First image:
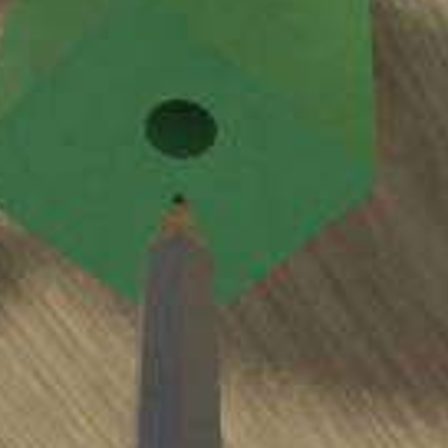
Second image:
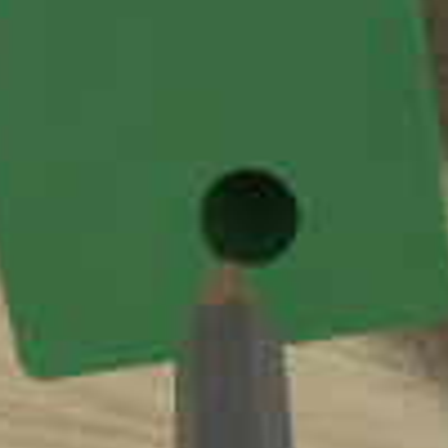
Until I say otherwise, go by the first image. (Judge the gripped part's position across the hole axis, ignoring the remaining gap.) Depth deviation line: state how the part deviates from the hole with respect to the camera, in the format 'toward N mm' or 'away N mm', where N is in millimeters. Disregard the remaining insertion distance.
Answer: away 0.7 mm
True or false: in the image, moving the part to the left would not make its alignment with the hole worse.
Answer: True
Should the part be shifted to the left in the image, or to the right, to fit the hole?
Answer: It should be shifted to the left.
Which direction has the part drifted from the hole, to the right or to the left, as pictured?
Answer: It has drifted to the right.
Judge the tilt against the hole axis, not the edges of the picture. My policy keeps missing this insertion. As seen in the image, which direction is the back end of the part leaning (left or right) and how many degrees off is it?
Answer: Right, 3 degrees
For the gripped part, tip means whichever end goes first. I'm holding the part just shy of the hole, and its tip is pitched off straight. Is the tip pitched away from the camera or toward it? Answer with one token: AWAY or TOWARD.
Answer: AWAY
